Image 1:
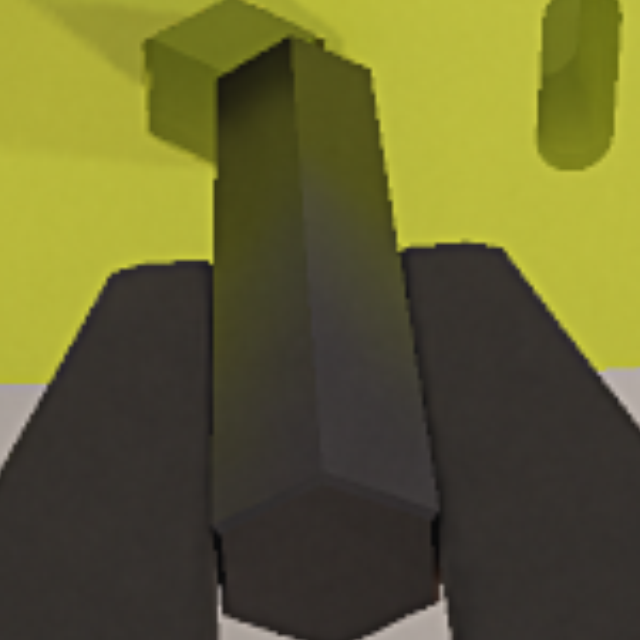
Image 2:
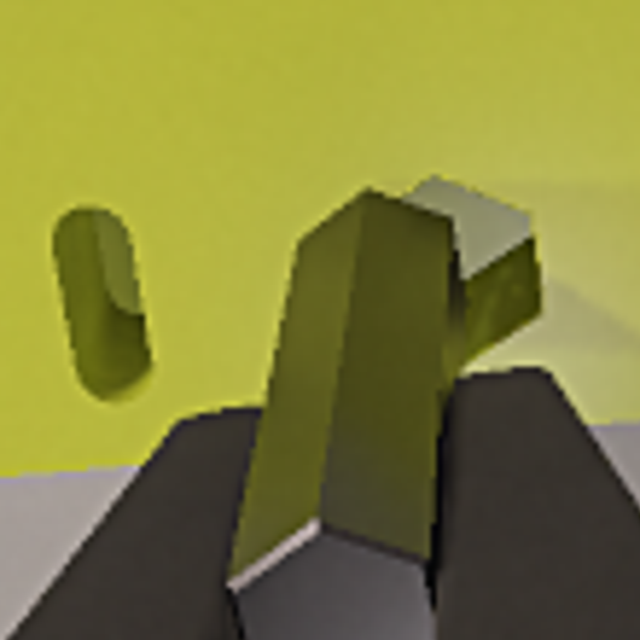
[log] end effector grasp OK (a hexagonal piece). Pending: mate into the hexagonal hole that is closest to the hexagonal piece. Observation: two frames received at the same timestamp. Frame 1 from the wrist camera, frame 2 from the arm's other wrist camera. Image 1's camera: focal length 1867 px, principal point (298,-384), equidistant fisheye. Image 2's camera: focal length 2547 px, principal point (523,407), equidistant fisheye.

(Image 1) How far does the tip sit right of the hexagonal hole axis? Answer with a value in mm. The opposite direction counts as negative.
5

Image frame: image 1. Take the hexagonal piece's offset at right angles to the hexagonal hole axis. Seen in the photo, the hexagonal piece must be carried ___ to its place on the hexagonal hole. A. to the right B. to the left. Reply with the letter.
B

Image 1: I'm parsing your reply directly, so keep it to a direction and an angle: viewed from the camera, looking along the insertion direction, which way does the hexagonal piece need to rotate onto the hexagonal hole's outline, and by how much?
clockwise 3°

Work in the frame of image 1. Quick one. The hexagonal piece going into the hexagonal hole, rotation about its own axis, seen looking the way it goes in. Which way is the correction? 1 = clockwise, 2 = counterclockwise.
1

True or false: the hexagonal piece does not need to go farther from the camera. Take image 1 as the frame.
True

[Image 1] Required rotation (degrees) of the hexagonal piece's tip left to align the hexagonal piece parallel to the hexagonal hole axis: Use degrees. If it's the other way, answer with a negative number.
0

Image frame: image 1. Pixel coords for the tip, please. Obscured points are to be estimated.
(295,110)

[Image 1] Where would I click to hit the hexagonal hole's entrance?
(234,88)

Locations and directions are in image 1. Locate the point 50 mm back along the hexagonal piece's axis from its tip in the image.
(326,535)

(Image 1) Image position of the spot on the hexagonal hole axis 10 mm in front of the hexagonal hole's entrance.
(234,151)

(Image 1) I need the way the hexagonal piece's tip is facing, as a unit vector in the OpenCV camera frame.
[-0.04, -0.23, 0.97]

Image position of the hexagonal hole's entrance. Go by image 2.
(447,273)

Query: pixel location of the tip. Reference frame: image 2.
(383,267)

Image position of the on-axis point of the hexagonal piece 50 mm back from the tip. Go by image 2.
(341,600)

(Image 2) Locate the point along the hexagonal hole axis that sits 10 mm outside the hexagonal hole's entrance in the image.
(443,327)

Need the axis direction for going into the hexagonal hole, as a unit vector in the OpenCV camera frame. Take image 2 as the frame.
[0.00, -0.44, 0.90]

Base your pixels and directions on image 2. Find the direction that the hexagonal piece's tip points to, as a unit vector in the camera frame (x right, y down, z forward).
[0.00, -0.44, 0.90]

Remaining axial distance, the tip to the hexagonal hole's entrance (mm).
1 mm

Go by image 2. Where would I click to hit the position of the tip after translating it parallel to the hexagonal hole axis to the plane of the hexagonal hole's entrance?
(383,262)

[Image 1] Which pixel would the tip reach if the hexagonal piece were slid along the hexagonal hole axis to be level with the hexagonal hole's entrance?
(295,103)
